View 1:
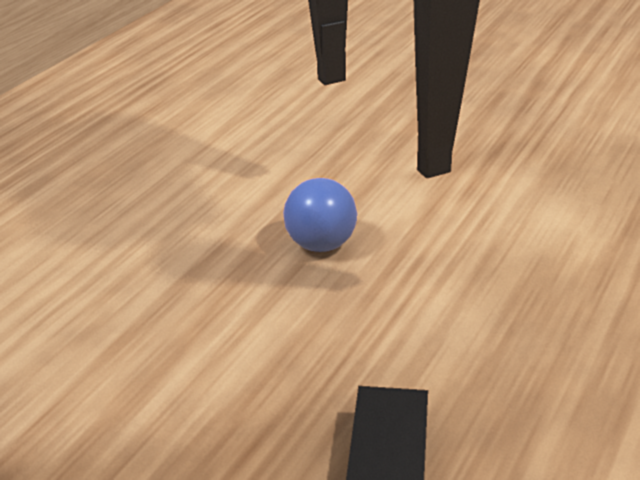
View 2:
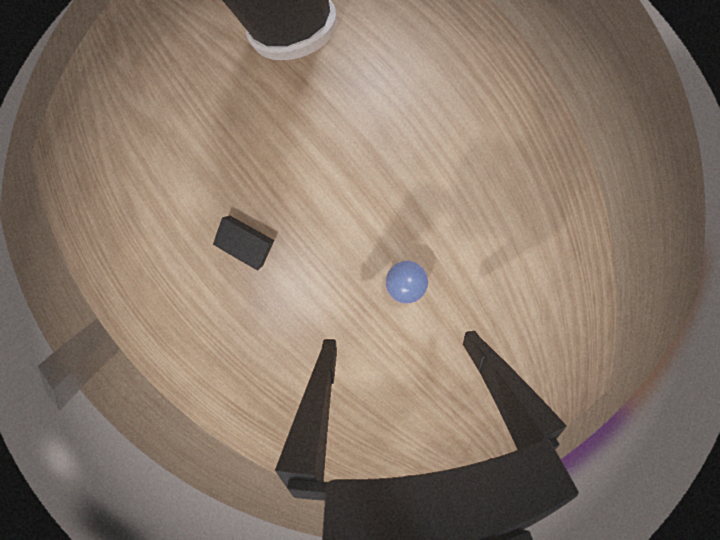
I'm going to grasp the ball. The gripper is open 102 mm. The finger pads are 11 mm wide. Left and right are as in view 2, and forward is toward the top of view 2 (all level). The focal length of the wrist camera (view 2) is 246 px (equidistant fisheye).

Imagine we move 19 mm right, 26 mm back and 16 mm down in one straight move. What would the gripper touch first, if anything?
Nothing

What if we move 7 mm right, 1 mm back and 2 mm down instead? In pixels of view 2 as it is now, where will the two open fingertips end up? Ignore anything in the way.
(345, 346) and (469, 337)

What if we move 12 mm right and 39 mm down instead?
(352, 320) and (459, 314)

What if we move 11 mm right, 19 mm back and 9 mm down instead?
(351, 358) and (466, 349)

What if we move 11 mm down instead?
(337, 338) and (459, 331)
